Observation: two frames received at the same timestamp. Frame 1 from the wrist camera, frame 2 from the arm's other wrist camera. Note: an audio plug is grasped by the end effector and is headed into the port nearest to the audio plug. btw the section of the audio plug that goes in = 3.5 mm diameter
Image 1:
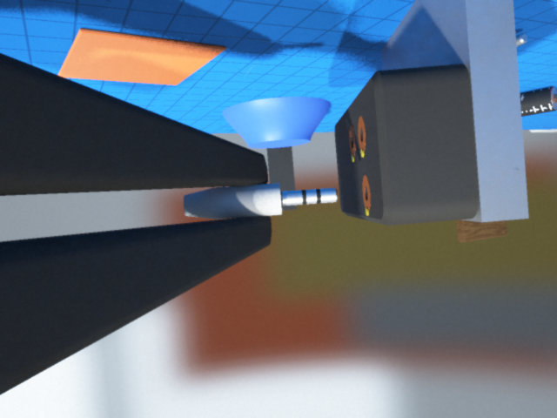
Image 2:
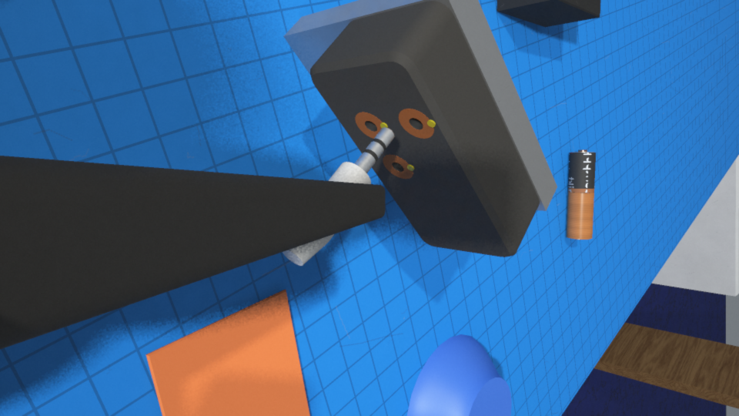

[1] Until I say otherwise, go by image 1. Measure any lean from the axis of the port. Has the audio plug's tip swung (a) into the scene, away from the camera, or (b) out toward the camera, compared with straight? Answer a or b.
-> a

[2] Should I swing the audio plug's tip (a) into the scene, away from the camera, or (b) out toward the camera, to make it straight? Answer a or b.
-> b

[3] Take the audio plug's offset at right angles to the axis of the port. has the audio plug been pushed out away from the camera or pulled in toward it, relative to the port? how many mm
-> pulled in toward the camera, 5.0 mm
